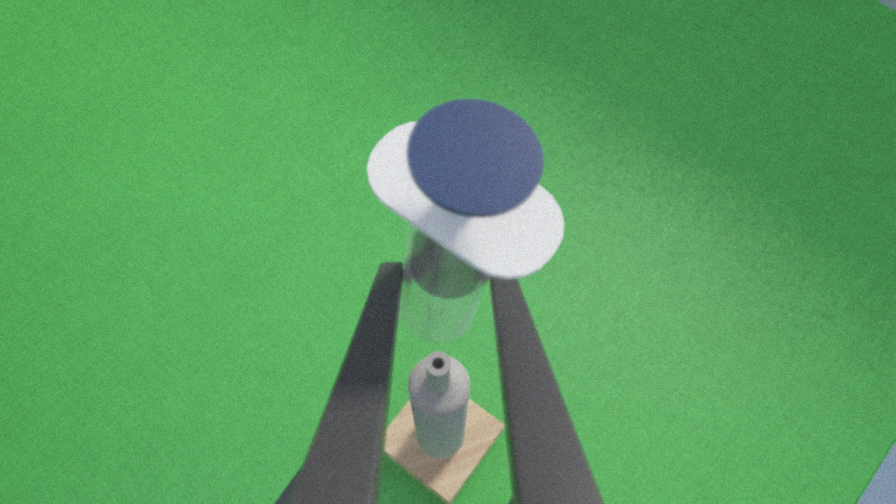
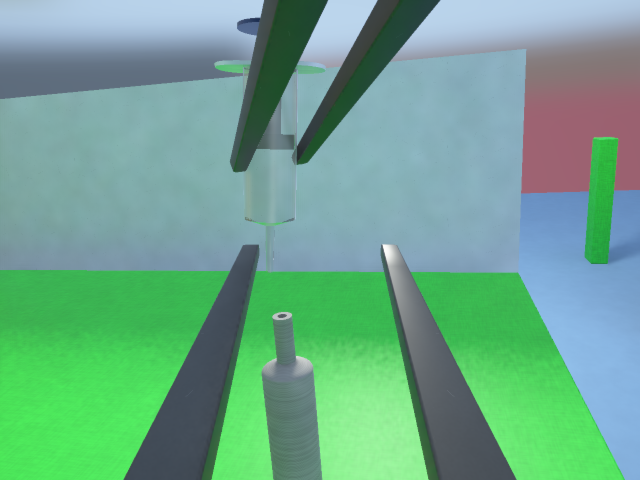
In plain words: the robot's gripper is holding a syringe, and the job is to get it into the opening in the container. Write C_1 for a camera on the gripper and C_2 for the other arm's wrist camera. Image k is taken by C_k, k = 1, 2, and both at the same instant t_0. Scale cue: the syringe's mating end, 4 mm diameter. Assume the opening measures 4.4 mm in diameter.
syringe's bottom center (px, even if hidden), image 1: (429, 334)
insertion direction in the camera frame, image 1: [0.00, 0.45, 0.89]
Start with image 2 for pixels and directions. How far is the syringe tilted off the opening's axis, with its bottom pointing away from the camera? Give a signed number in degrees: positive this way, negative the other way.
-2.3
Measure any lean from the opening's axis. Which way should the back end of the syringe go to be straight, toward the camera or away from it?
Toward the camera, by 2.3°.
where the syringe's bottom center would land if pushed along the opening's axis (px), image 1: (431, 354)
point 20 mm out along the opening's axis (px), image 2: (278, 273)
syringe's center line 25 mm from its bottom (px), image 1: (437, 305)
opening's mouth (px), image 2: (282, 315)
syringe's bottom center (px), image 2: (269, 271)
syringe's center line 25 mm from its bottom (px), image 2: (269, 215)
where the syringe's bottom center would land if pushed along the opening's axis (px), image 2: (274, 315)
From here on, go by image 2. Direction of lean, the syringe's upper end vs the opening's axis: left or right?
right
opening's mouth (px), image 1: (438, 363)
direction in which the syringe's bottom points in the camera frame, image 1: [-0.11, 0.44, 0.89]
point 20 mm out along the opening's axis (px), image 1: (437, 344)
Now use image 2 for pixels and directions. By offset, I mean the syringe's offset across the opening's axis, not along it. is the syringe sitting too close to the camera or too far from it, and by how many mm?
too far from the camera, 1.9 mm
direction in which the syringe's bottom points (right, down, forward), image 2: [-0.02, 0.98, 0.20]
